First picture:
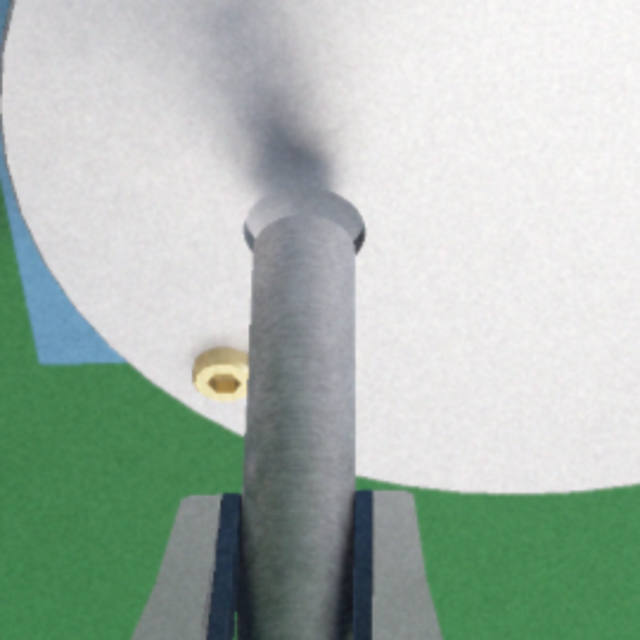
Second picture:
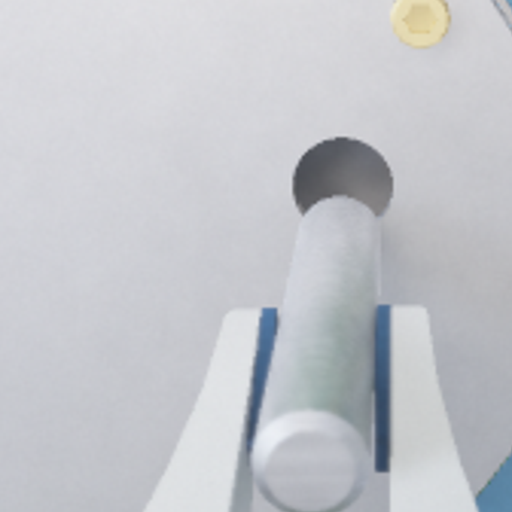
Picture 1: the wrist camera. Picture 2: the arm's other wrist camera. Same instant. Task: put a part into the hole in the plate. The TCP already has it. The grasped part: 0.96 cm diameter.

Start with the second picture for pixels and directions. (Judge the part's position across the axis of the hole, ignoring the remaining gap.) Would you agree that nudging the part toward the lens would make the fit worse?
No
